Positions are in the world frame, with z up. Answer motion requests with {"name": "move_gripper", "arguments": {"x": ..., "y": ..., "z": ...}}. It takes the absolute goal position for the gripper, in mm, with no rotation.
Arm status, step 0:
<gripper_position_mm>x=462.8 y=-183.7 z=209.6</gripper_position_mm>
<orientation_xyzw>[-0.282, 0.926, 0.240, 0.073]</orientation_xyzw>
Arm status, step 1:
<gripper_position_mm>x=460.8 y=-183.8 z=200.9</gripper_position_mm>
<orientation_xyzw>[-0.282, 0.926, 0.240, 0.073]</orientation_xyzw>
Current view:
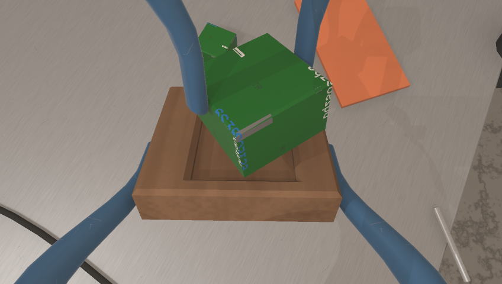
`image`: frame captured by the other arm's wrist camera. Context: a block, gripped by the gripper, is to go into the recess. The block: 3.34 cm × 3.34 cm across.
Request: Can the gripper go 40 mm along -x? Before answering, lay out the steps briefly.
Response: Now at x=460.8 y=-183.8 z=200.9
Move by x=-40.0 y=0.0 z=0.0
x: 460.8 - 40.0 = 420.8
y: -183.8 + 0.0 = -183.8
z: 200.9 + 0.0 = 200.9
=> {"name": "move_gripper", "arguments": {"x": 420.8, "y": -183.8, "z": 200.9}}
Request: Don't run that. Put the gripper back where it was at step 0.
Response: {"name": "move_gripper", "arguments": {"x": 462.8, "y": -183.7, "z": 209.6}}
